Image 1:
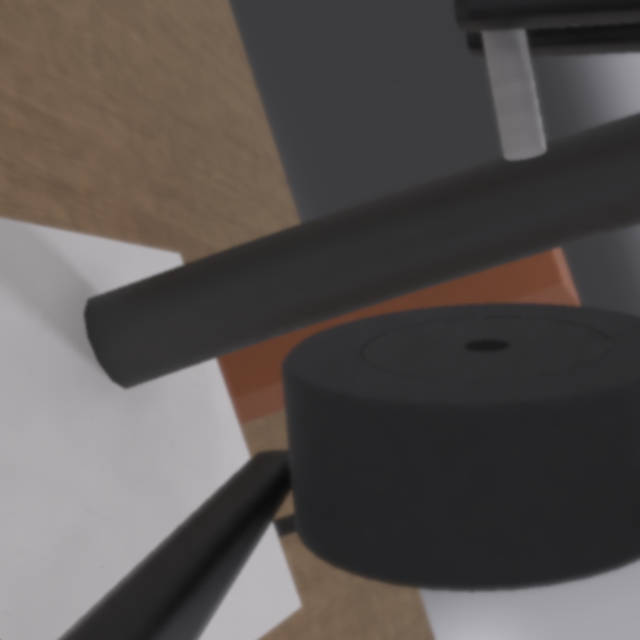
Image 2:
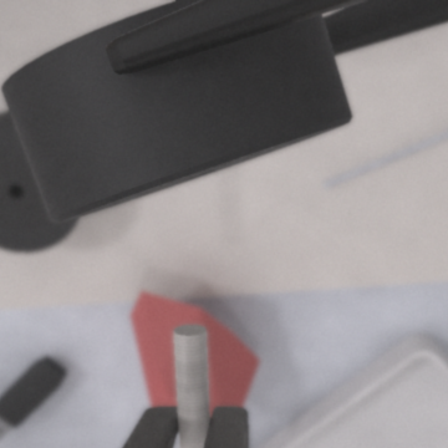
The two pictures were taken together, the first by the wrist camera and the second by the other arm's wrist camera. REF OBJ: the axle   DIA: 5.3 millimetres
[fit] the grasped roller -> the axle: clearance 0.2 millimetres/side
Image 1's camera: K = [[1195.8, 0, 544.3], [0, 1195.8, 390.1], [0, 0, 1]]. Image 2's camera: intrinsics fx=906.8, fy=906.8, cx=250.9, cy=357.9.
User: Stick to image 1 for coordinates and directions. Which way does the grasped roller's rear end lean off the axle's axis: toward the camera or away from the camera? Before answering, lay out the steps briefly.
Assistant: If it were straight, the grasped roller would be seen about 85° from end-on
It's seen about 105° from end-on
Its rear end leans 105 - 85 = 20° away from the camera, so its leading end points toward the camera
Final answer: away

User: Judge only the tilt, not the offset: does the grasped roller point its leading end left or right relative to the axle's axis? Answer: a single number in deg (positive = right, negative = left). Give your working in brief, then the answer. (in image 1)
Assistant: Leading end at (486, 345)
20 mm back along its center line: (492, 498)
If it were straight, that would be at (515, 507)
The difference has a component of 23.3 px left
At about 8.06 px/mm, that's 23.3 / 8.06 = 2.9 mm
Its rear end leans asin(2.9 / 20) = 8° that way, so its leading end points right
Final answer: 8

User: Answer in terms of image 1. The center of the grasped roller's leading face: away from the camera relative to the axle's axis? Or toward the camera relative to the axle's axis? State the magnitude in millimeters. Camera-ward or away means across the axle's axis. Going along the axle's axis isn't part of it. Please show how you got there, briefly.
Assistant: Image 1: leading end at (486, 345), axle at (525, 153)
Image 2: leading end at (203, 174), axle at (190, 329)
Let g be the gap along the axis, d the offset away from image 1's camera, and s the offset to the right in image 1
s ≈ -8.8 mm
In image 1 it looks 21.7 mm out along the axis: 0.97 g + 0.23 d + 0.01 s = 21.7
In image 2 it looks 3.2 mm across the axis (right is positive): -0.98 d - 0.19 s = 3.2
Solving: g = 22.8 mm, d = -1.6 mm
Final answer: 1.6 mm toward

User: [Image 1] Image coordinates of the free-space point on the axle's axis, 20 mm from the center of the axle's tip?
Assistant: (554, 312)

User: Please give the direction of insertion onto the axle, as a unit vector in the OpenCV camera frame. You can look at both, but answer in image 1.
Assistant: [-0.18, -0.98, 0.03]

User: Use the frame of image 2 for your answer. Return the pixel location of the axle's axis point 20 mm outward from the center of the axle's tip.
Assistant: (184, 203)

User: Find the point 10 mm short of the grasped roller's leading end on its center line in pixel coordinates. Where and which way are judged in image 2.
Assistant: (181, 111)

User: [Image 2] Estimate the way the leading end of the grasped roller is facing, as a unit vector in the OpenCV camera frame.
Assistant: [0.32, 0.93, 0.19]

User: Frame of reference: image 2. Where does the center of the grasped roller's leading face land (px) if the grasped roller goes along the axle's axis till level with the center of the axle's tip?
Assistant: (208, 311)

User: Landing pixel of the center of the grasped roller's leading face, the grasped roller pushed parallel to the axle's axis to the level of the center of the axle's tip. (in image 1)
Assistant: (454, 163)

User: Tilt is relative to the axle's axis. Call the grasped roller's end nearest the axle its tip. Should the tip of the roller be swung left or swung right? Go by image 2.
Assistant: It should be swung left.

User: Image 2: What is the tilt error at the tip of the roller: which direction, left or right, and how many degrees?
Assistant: Right, 17°
